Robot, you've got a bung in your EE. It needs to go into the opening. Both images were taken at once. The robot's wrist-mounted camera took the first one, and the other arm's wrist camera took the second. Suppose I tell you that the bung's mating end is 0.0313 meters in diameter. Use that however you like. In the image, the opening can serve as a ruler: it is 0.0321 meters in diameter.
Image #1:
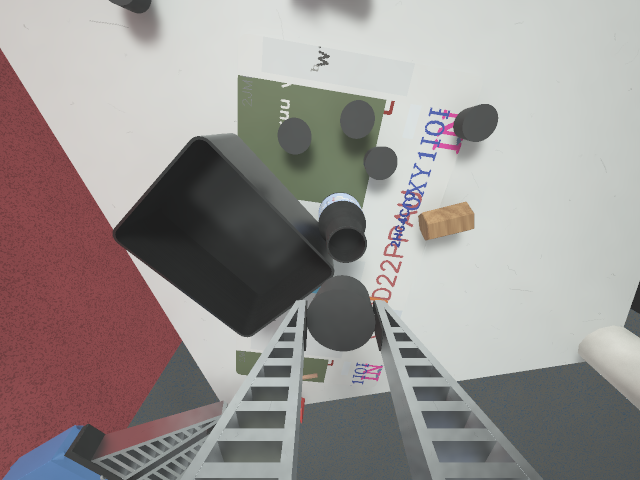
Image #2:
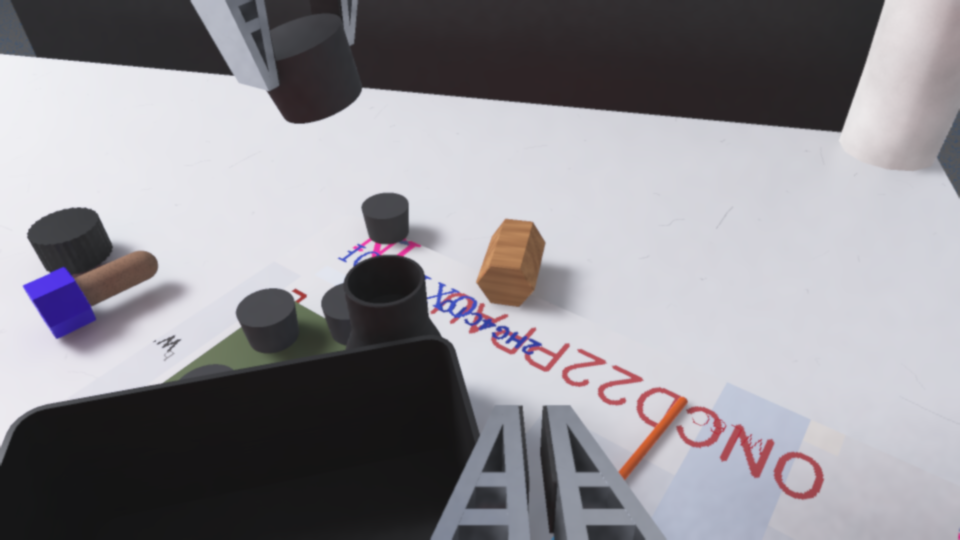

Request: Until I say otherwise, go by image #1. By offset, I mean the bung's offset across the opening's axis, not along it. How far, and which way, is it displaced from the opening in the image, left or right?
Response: 9.0 mm left
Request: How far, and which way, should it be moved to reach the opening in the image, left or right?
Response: 9.0 mm right
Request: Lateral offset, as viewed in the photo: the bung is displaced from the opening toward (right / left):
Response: Left
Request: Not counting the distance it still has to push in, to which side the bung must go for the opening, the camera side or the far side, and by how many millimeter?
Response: To the far side, 8.8 mm.
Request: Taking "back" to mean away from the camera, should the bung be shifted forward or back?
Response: back
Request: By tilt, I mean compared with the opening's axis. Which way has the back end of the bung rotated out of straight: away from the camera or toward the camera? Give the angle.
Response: Toward the camera, 12°
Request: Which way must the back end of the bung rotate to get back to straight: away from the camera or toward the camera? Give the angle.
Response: Away from the camera, 12°
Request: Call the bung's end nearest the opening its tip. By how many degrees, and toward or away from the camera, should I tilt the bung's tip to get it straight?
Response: 12 degrees, toward the camera.
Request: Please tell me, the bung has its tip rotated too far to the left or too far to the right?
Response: Too far to the right.
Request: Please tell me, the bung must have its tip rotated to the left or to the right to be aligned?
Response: To the left.
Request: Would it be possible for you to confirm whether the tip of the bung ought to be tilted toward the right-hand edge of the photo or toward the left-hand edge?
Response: It ought to be tilted toward the left-hand edge.
